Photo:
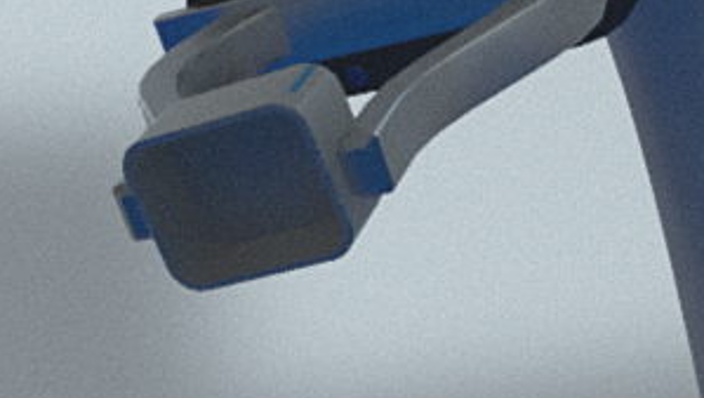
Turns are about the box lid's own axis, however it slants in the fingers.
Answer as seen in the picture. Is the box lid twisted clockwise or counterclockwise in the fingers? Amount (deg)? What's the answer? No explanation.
4 deg counterclockwise
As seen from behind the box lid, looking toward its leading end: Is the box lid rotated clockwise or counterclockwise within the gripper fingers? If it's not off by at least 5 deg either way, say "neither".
neither
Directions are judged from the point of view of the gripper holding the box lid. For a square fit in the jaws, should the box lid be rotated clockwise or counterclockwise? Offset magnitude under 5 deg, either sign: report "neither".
neither
